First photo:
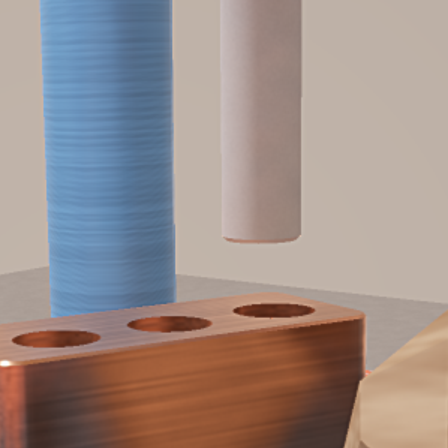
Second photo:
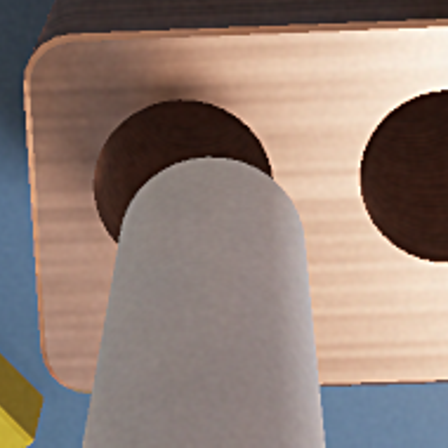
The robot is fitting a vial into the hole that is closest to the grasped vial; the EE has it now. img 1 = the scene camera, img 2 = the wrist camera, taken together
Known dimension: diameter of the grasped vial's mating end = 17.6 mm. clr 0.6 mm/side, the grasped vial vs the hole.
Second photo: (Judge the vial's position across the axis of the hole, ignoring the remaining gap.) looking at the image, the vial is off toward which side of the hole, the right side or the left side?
the right side
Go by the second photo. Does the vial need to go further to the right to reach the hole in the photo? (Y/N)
N
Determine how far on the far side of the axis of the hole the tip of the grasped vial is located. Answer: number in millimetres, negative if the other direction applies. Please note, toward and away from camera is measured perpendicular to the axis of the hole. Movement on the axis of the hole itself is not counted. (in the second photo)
-0.2
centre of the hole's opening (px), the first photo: (273, 310)
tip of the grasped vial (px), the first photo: (261, 239)
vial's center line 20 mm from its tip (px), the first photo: (261, 149)
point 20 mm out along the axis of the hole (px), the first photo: (273, 222)
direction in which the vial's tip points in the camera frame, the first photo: [0.03, 0.98, 0.21]
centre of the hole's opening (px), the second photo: (183, 186)
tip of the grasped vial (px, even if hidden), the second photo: (212, 242)
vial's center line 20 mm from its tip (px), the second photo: (209, 326)
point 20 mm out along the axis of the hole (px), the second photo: (177, 256)
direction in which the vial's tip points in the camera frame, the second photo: [0.04, -0.17, 0.99]
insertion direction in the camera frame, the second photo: [0.04, -0.17, 0.99]
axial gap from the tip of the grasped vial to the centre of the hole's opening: 16.5 mm
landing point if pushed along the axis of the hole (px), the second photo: (214, 186)
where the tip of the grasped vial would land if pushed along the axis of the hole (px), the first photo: (261, 311)
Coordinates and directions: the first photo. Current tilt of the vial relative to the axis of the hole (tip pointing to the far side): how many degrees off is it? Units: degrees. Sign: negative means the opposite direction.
0
